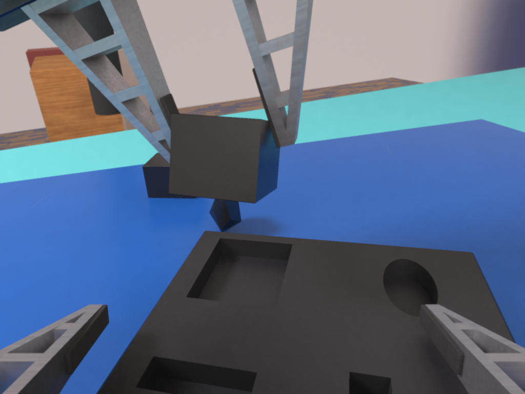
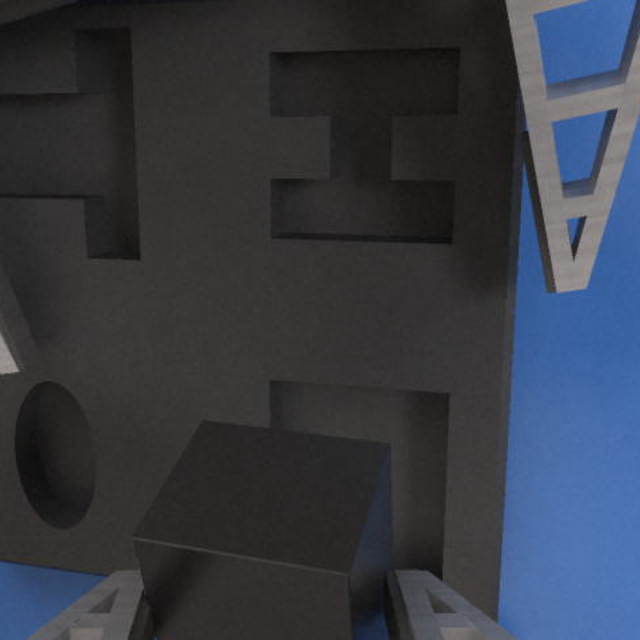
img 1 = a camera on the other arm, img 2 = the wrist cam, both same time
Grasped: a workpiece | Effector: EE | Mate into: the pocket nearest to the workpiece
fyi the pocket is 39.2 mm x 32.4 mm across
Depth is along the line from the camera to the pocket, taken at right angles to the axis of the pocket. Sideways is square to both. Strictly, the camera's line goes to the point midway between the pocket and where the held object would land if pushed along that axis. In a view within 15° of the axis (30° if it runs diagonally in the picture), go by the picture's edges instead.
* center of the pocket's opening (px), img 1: [244, 268]
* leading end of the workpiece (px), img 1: [228, 191]
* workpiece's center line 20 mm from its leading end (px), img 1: [232, 127]
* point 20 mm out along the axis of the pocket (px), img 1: [240, 223]
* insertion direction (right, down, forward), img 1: [0.04, 0.90, 0.44]
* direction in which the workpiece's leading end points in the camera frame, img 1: [-0.07, 0.98, 0.16]
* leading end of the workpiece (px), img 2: [302, 522]
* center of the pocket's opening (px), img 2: [355, 488]
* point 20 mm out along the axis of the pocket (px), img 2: [333, 538]
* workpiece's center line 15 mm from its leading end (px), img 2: [270, 605]
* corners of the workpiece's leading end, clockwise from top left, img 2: [203, 419], [390, 442], [395, 618], [230, 588]
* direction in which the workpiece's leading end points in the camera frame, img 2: [0.30, -0.51, 0.81]
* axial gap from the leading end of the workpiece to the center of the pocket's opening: 38.9 mm
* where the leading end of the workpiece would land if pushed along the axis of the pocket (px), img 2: [354, 427]
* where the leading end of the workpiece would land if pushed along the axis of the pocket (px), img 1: [237, 287]
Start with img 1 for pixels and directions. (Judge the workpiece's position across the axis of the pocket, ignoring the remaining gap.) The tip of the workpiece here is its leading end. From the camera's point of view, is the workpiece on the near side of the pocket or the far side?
The near side.
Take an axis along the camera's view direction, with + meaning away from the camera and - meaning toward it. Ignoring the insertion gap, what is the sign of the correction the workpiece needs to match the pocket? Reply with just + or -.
+
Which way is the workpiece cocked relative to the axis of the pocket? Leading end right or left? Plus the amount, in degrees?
left, 8 deg
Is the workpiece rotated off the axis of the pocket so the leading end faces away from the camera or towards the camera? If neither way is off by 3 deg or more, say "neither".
towards
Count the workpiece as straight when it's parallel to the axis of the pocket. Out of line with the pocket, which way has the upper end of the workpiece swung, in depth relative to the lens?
Away from the lens
